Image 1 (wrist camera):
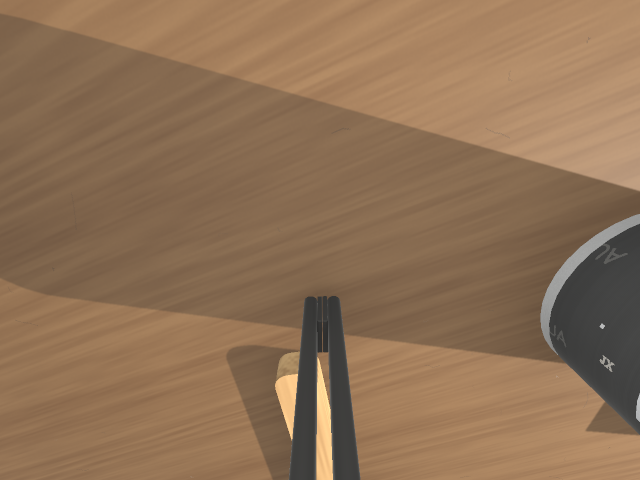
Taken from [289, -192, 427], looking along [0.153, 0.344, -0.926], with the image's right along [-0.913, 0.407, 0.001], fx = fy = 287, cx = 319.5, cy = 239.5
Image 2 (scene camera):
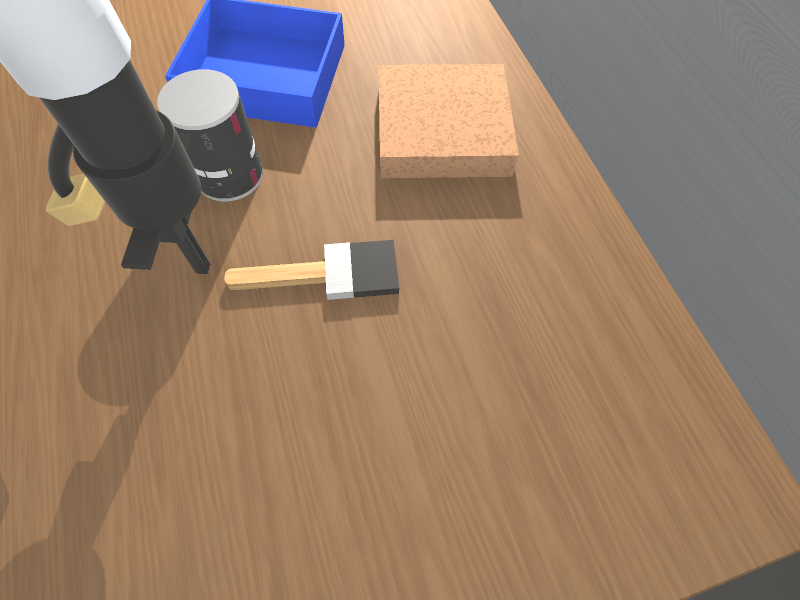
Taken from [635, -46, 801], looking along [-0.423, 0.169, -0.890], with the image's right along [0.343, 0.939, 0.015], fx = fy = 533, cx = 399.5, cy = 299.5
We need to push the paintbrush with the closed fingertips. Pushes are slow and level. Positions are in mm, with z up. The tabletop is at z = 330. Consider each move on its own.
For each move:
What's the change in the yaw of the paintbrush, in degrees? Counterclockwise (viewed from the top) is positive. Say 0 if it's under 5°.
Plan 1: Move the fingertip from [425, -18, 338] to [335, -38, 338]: -35
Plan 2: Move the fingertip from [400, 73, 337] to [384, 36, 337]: 0
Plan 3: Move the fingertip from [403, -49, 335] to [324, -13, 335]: -39
